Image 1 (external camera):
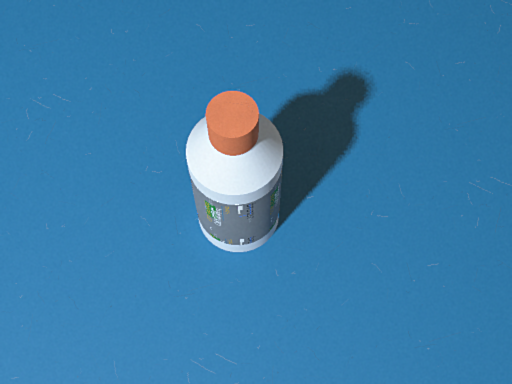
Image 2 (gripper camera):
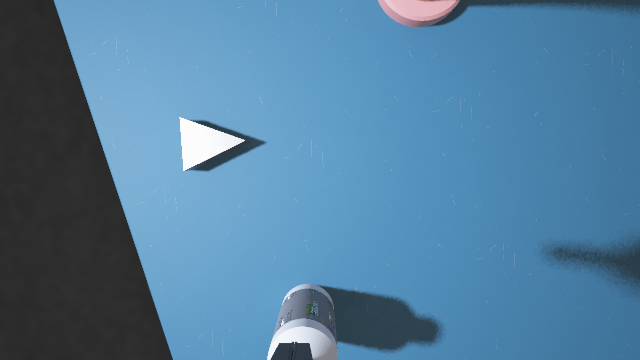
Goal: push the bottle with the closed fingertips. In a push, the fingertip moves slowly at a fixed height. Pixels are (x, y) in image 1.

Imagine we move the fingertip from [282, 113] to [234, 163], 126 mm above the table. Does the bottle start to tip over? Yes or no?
Yes
